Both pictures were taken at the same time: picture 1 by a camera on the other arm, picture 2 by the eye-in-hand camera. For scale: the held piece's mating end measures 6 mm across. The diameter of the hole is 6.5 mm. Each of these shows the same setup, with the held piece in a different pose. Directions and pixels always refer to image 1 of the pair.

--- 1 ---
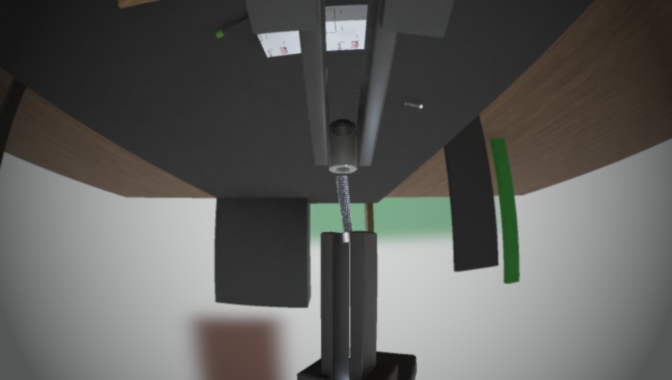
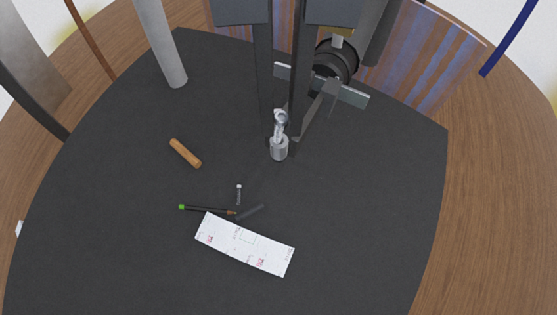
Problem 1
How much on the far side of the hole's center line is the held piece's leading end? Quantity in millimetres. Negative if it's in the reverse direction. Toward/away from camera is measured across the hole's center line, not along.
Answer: 2.4
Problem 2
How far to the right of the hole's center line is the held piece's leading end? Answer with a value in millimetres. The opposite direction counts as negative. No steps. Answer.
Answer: -0.7
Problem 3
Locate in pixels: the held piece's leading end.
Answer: (341, 176)
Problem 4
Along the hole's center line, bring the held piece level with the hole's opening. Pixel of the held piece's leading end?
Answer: (341, 171)
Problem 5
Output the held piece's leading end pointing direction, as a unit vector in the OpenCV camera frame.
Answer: [-0.11, -0.98, 0.17]

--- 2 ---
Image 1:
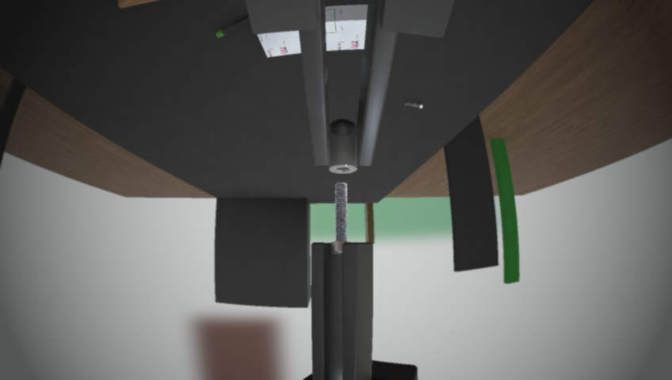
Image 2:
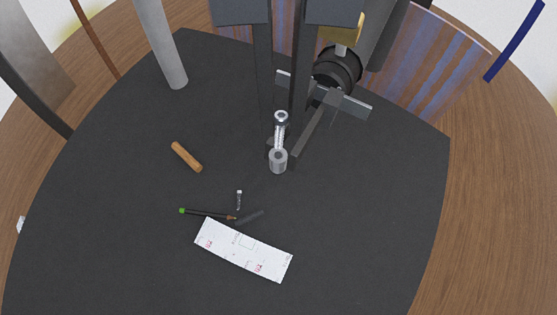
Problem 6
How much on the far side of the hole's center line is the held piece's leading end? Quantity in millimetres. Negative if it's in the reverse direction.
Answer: -1.9
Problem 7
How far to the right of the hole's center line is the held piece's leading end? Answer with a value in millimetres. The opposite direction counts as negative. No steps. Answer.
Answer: -0.9
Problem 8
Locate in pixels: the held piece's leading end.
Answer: (341, 184)
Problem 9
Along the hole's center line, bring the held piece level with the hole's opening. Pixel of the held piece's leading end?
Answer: (341, 168)
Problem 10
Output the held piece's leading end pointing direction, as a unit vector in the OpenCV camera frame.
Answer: [0.00, -0.95, 0.33]
